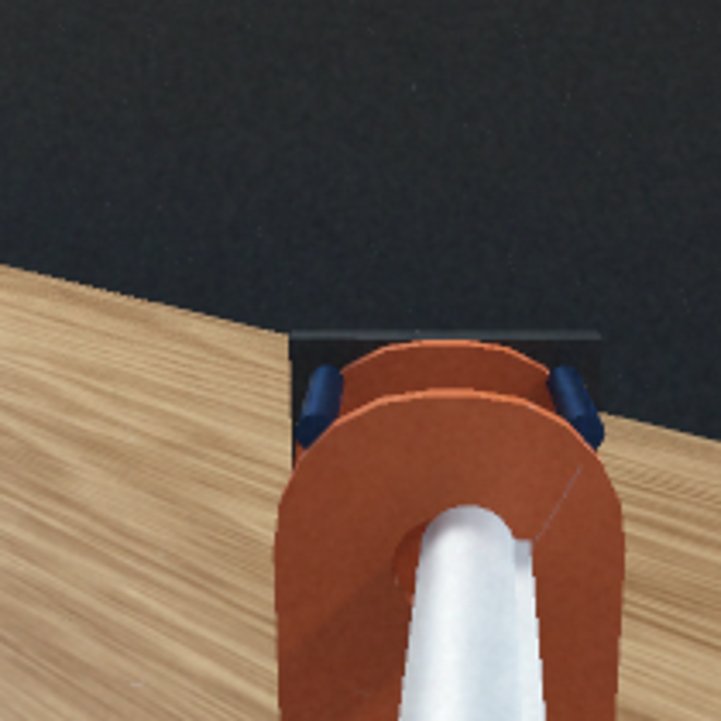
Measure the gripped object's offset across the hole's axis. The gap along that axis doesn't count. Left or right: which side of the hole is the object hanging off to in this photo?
right
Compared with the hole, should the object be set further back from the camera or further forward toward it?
Further back
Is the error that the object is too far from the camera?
No
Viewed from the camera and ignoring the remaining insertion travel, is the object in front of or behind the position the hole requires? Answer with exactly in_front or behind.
in_front
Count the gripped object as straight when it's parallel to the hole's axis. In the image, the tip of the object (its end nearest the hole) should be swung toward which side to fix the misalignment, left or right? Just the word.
left
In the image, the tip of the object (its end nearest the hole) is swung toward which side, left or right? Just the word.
right
